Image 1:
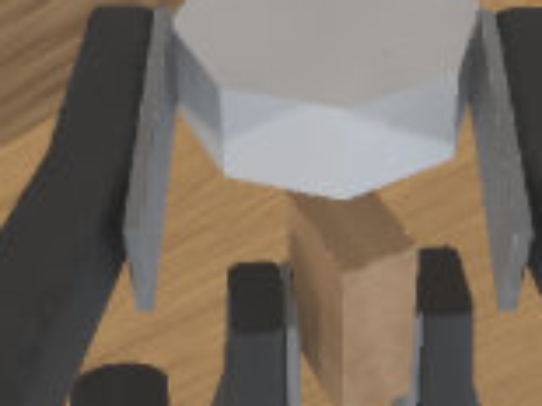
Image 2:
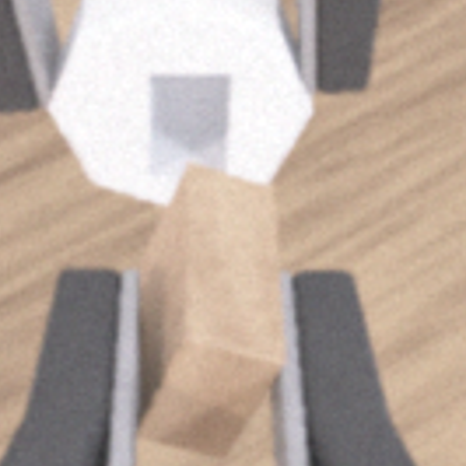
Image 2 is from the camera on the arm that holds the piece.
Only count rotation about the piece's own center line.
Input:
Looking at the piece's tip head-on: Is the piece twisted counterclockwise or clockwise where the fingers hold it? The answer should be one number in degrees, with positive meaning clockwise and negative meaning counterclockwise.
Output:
-20
